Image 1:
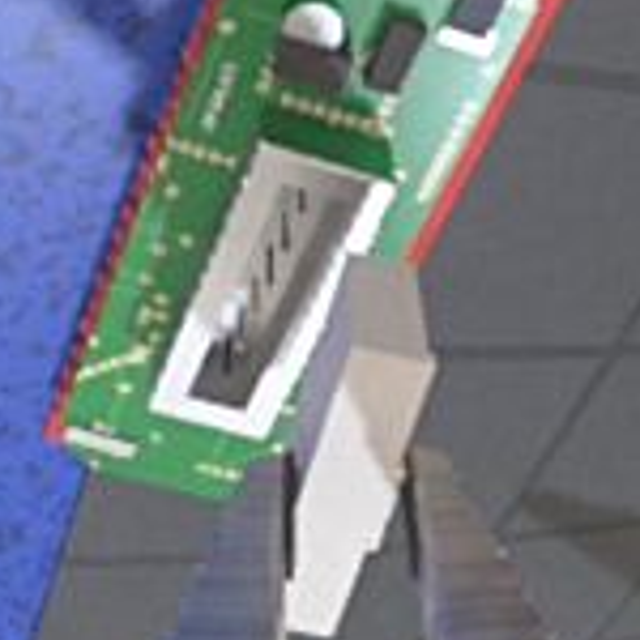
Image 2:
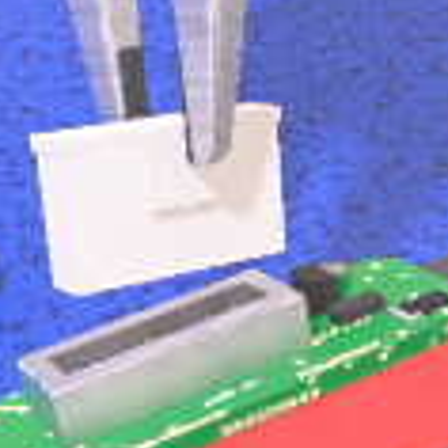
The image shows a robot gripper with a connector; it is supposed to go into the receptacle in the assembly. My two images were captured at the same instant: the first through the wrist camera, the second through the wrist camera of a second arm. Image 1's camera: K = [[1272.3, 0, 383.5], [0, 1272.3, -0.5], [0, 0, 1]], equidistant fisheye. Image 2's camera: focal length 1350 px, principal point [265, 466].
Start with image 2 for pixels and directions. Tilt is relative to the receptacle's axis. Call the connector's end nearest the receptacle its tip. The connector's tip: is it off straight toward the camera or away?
Toward, by 9°.

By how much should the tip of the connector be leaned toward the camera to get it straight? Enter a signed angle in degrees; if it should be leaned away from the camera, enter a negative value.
-9°

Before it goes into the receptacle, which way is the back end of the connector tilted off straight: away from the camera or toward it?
The back end is tilted 9° away from the camera.

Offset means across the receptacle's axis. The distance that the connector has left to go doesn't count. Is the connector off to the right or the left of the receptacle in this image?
The right

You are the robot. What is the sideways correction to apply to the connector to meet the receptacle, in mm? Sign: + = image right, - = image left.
-4.3 mm

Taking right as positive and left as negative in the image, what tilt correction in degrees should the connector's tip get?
7°

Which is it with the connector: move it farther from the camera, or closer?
Move it farther from the camera, 8.5 mm.
